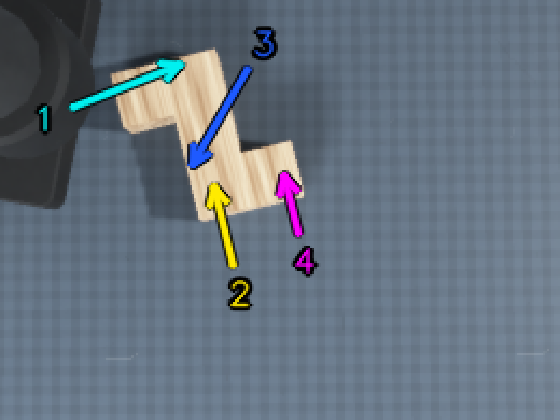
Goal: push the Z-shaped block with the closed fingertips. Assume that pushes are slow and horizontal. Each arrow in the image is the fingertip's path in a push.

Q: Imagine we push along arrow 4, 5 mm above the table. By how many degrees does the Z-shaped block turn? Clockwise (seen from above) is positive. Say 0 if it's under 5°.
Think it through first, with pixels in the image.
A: The push goes from [298, 233] to [284, 175].
In the image, it goes mostly up.
The center of mass is at [209, 137].
The push's line passes right of the center of mass.
Pushing up, right of the center of mass, turns it counterclockwise.
Answer: -19
